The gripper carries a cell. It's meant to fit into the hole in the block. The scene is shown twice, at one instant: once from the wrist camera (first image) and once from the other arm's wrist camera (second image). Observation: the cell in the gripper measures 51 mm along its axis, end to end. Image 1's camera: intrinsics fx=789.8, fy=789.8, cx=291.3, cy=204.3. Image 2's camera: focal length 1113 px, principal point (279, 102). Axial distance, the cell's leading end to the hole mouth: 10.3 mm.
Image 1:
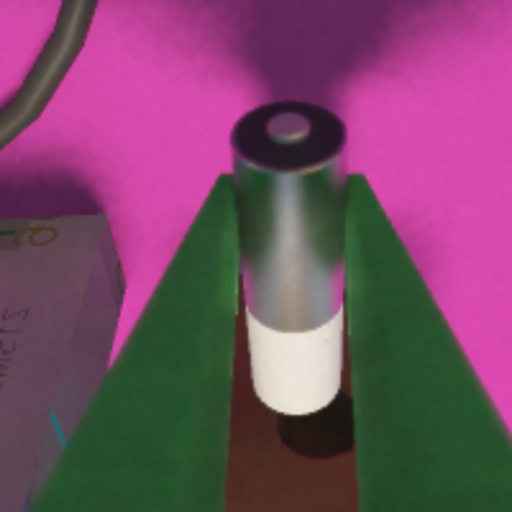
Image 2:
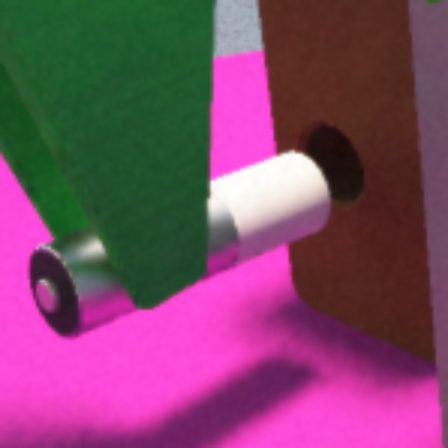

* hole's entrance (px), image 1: (318, 416)
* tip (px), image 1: (296, 377)
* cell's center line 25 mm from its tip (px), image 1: (293, 273)
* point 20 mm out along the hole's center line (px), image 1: (321, 338)
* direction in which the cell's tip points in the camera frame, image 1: [0.02, 0.73, 0.68]
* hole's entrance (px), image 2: (330, 166)
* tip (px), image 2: (302, 191)
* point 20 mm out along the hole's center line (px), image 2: (245, 205)
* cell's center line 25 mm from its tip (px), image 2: (188, 238)
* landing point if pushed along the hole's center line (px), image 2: (344, 171)
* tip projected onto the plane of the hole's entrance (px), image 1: (296, 415)
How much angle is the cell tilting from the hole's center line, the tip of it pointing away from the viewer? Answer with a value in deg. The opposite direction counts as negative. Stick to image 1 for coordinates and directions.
4
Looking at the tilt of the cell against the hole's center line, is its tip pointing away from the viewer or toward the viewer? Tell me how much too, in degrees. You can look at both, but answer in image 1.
4 deg away
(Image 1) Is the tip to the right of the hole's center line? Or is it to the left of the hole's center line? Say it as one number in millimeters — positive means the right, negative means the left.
-4
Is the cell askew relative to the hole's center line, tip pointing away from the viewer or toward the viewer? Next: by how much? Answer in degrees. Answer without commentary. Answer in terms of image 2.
3 deg away
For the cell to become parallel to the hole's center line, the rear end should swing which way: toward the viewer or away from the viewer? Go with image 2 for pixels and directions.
away
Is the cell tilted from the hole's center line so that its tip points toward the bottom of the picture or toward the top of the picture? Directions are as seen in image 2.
down
